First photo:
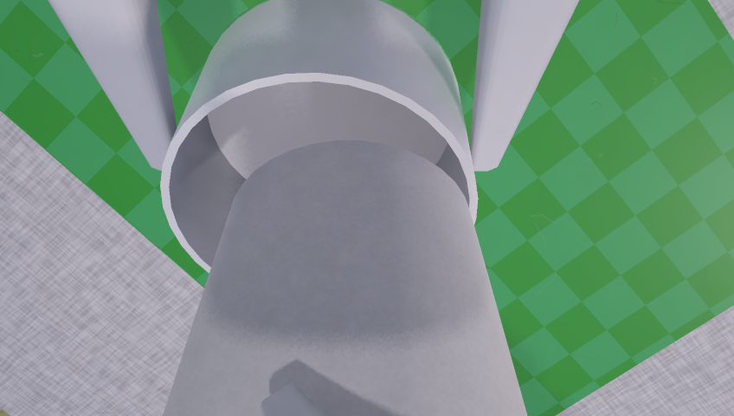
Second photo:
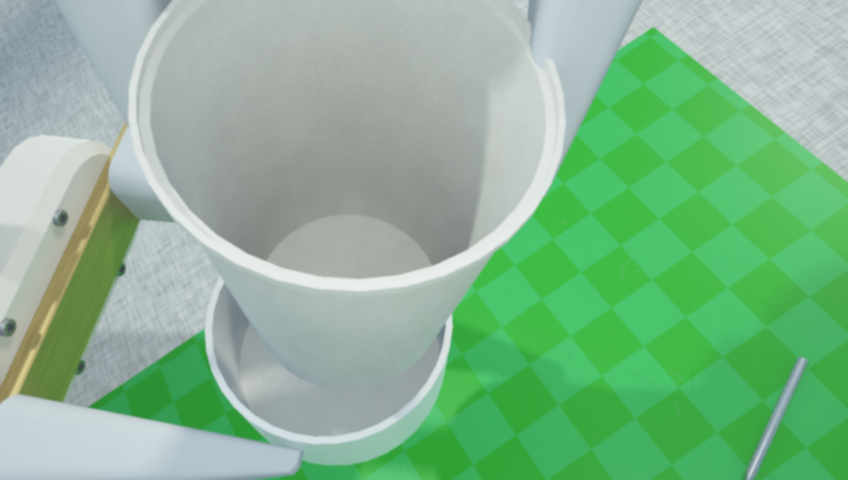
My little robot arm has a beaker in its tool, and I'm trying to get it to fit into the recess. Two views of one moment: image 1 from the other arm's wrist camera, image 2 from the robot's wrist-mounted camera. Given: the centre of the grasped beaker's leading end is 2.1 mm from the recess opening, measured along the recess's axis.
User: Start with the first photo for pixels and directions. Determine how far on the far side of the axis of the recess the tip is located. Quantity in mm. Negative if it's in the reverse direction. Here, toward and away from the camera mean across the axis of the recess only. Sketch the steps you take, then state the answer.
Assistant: The first photo: tip at (350, 233), recess at (320, 213)
The second photo: tip at (349, 296), recess at (330, 318)
Let g be the gap along the axis, d the offset away from the first photo's camera, and s the offset to the right in the first photo
s ≈ 6.6 mm
In the first photo it looks 3.5 mm out along the axis: 0.67 g + 0.74 d - 0.03 s = 3.5
In the second photo it looks 4.1 mm out along the axis: 0.34 g - 0.53 d + 0.77 s = 4.1
Solving: g = 2.0 mm, d = 3.2 mm
Answer: 3.2
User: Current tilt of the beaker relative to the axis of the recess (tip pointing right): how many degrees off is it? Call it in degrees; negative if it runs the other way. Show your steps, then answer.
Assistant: Tip at (350, 233)
30 mm back along its center line: (348, 363)
If it were straight, that would be at (344, 356)
The difference has a component of 4.4 px right
At about 5.84 px/mm, that's 4.4 / 5.84 = 0.8 mm
Its tail end leans asin(0.8 / 30) = 2° that way, so its tip points left
Answer: -2
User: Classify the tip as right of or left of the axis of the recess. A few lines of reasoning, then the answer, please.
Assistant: Tip at (350, 233), recess at (320, 213)
Gap along the axis ≈ 2.1 mm
Pushed straight in, it lands at (351, 226)
Its miss has a component of 31.7 px right
Scale that way ≈ 4.84 px/mm
Offset = 31.7 / 4.84 = 6.5 mm
Answer: Right
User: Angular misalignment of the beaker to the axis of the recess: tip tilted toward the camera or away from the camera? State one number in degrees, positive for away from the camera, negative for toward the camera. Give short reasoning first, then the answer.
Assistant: Tip at (350, 233)
30 mm back along its center line: (348, 363)
If it were straight, that would be at (344, 356)
The difference has a component of 7.5 px away from the camera
At about 3.43 px/mm, that's 7.5 / 3.43 = 2.2 mm
Its tail end leans asin(2.2 / 30) = 4° that way, so its tip points toward the camera
Answer: -4
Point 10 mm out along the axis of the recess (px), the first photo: (316, 247)
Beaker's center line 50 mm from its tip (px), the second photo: (351, 205)
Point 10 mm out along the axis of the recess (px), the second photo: (326, 304)
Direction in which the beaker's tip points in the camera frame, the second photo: [-0.11, 0.43, 0.90]
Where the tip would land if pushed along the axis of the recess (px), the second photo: (349, 299)
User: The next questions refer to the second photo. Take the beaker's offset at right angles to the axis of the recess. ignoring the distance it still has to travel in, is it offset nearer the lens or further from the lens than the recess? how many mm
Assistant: further from the lens, 3.9 mm
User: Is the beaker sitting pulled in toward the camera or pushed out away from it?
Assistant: Pushed out away from the camera, 3.9 mm.
